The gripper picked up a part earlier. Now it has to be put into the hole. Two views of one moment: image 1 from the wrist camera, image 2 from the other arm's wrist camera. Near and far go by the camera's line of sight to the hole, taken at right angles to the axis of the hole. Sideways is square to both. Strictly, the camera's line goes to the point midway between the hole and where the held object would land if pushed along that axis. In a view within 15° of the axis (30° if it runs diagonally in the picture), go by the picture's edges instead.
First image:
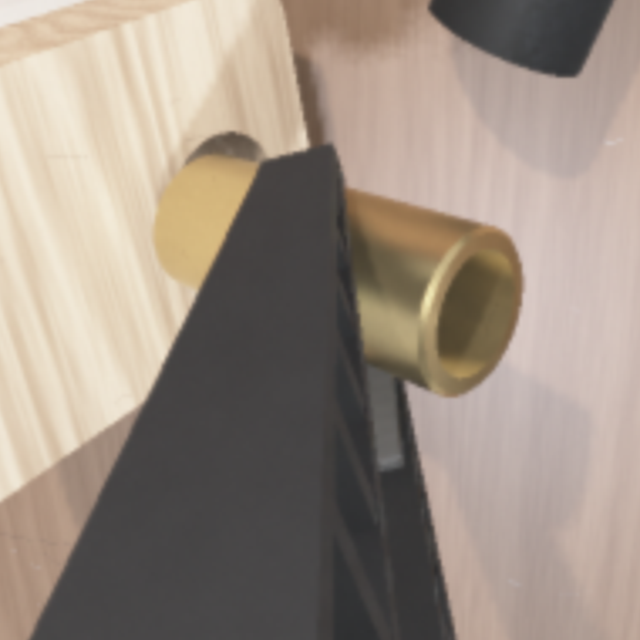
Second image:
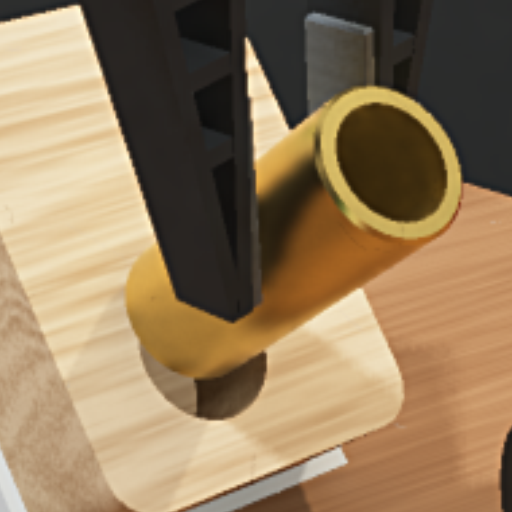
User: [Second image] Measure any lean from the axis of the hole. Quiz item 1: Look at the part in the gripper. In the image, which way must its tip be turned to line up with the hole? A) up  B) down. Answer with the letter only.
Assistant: A

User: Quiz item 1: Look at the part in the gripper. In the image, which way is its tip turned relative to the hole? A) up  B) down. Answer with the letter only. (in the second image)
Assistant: B

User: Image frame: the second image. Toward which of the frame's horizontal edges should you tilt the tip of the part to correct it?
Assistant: Toward the top edge

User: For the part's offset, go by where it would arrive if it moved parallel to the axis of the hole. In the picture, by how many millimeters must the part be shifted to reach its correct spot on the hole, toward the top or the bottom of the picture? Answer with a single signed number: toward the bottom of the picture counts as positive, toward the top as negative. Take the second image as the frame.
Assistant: +6.0 mm

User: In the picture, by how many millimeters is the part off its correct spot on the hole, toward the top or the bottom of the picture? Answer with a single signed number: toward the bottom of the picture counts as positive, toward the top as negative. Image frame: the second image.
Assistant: -6.0 mm
